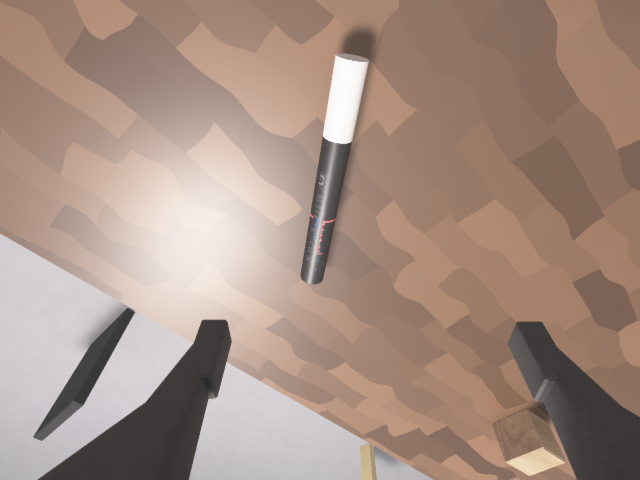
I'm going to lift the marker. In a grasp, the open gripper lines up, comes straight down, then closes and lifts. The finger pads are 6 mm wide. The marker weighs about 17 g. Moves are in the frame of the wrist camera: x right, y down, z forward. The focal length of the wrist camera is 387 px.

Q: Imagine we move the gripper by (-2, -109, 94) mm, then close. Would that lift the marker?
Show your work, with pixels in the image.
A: Open fingertips: (271, 60) and (409, 59)
Their height above the table: 7 mm
Way in: clear.
The fingers overlap it by 9 mm from their tips.
Width at the pads: 16 mm
Once gripped, the pads press on it head-on.
Weight: about 17 g
Center of mass: (328, 186), 69 mm horizontally from the middle of where it's gripped
The pads can hold that.
Answer: Yes.
